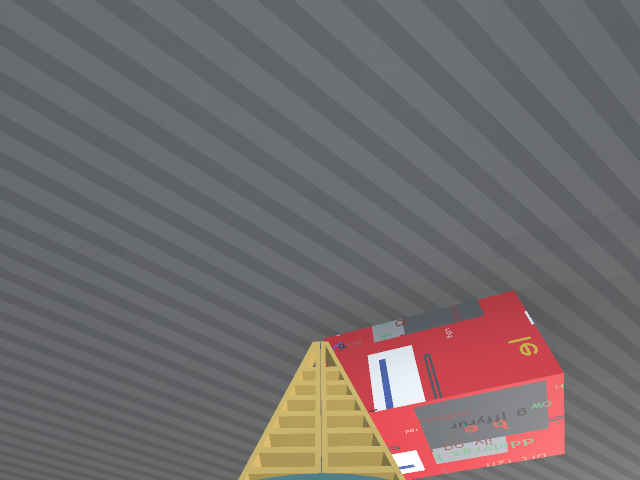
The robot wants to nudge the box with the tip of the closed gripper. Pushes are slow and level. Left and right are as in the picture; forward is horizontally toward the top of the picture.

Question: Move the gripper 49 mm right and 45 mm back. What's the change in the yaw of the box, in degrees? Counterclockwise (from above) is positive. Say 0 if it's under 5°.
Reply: 0
